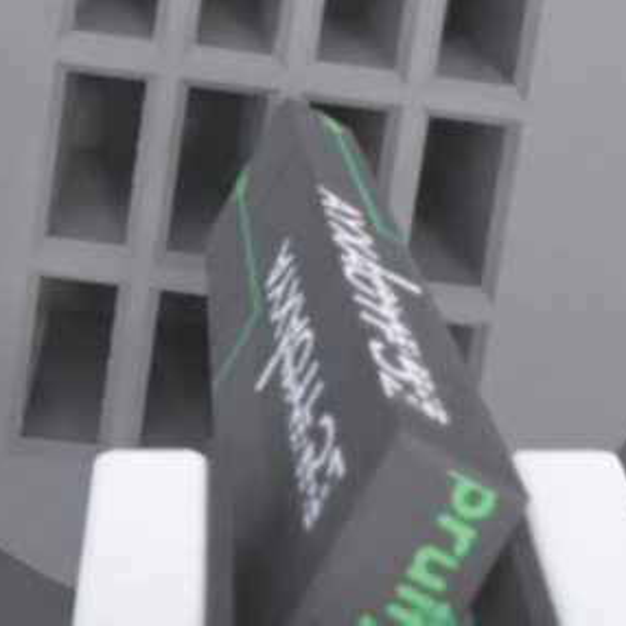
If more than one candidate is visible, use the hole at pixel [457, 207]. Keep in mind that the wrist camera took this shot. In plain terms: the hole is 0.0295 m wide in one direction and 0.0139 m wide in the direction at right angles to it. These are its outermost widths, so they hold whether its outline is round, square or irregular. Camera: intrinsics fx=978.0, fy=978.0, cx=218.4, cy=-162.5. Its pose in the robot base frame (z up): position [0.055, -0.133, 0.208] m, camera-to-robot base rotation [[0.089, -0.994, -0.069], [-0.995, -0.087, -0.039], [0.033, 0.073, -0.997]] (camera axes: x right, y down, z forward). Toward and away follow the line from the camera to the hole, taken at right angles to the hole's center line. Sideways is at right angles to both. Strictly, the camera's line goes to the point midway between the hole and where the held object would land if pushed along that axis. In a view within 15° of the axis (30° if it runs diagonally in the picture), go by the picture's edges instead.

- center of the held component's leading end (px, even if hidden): (277, 183)
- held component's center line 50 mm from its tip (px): (319, 358)
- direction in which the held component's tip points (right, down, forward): [-0.04, -0.05, 1.00]
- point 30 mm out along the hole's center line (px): (515, 302)
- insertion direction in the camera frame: [-0.03, -0.07, 1.00]
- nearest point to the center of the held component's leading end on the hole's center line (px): (465, 220)
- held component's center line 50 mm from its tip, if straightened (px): (317, 367)

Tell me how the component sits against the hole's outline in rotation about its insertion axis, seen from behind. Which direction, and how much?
Clockwise, 21 degrees

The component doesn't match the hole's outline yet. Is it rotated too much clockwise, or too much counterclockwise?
It's rotated too much clockwise.

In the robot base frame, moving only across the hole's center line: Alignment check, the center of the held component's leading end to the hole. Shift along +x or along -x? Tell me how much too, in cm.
-x, 0.40 cm

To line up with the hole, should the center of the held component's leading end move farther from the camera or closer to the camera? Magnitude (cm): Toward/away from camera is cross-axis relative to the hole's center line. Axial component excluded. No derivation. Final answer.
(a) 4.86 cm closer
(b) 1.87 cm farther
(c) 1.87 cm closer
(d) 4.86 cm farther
b

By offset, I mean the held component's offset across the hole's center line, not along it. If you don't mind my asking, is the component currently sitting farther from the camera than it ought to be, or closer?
closer

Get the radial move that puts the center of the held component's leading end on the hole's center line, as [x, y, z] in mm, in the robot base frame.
[-4.0, -32.2, 0.0]

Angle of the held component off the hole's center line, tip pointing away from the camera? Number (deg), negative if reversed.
+1

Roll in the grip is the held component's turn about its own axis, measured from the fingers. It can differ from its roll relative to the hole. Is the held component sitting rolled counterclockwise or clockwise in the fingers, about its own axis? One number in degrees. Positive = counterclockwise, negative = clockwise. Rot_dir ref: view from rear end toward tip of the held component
-29

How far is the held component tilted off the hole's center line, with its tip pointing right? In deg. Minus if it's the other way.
-1

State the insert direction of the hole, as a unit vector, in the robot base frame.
[0.00, 0.00, -1.00]
